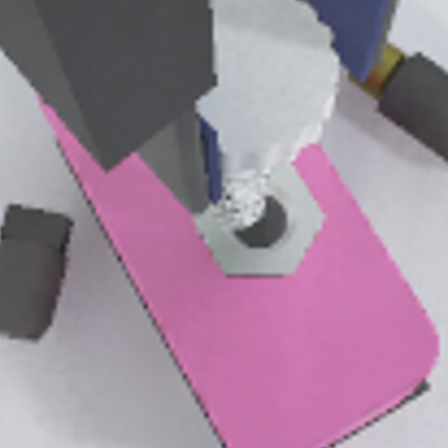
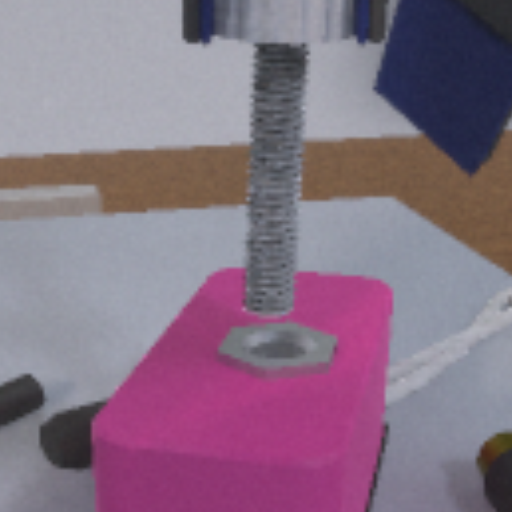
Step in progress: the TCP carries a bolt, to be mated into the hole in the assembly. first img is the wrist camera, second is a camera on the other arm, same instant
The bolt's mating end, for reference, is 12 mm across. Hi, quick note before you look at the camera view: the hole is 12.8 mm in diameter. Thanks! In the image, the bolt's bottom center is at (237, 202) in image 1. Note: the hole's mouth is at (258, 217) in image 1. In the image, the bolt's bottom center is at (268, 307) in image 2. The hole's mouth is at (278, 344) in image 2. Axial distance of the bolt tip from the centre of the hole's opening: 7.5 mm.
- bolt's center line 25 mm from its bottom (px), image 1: (239, 163)
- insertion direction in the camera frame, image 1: [0.02, 0.35, 0.94]
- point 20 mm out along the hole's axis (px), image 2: (280, 261)
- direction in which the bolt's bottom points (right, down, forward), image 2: [-0.01, 0.89, 0.46]
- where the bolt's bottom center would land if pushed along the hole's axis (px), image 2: (267, 337)
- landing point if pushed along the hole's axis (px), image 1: (238, 212)
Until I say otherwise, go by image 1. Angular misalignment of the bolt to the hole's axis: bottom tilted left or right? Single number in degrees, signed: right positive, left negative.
-2
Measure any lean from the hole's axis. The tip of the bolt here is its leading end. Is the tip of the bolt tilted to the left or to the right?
The tip is tilted to the left.
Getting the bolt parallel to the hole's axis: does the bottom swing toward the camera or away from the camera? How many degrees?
toward, 1°
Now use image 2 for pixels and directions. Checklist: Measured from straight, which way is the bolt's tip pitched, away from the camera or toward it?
The tip is pitched 2° away from the camera.
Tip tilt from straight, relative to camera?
2° away from the camera.
